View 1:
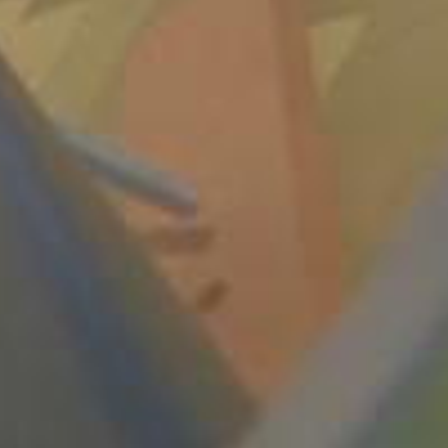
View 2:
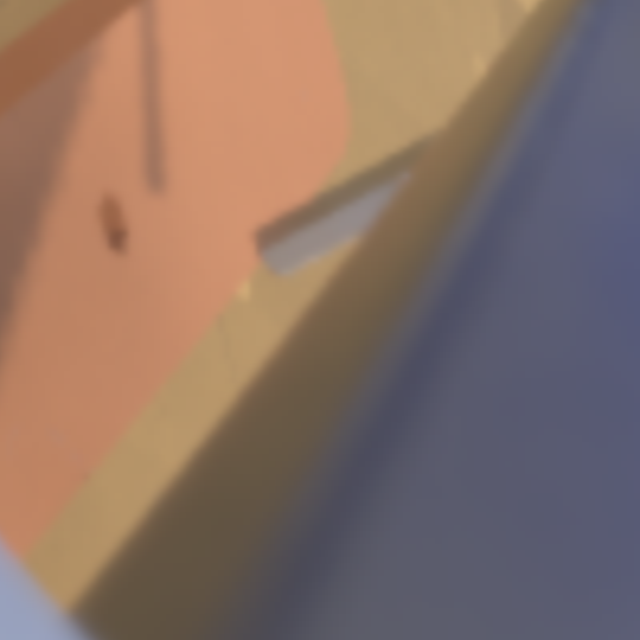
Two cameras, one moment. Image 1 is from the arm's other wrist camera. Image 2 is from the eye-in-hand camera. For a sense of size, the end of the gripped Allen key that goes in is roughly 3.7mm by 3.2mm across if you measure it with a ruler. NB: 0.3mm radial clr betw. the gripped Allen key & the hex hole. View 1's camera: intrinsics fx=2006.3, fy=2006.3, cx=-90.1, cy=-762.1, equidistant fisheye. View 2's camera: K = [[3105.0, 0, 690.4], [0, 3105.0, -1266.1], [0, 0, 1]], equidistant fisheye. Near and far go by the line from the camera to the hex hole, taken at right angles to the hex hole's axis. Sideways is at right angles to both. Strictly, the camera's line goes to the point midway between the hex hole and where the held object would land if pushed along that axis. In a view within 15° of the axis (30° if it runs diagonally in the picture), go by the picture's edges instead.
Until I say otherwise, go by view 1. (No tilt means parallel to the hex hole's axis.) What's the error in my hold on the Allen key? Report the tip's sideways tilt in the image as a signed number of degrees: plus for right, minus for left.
16°
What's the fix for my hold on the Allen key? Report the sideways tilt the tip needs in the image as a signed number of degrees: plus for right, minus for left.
-16°
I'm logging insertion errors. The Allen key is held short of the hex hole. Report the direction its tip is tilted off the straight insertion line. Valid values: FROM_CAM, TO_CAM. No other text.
TO_CAM
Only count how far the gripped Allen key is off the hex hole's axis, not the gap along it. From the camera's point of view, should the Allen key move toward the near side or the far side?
Toward the near side.
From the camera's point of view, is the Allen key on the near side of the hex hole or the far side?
The far side.
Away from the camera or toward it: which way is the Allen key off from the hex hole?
away
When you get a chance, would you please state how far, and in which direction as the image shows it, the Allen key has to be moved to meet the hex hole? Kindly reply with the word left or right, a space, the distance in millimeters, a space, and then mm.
left 5.6 mm
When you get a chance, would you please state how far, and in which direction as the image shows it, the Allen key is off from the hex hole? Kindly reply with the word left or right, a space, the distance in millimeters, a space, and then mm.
right 5.6 mm
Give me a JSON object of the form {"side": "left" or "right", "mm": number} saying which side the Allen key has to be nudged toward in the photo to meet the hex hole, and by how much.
{"side": "left", "mm": 5.6}
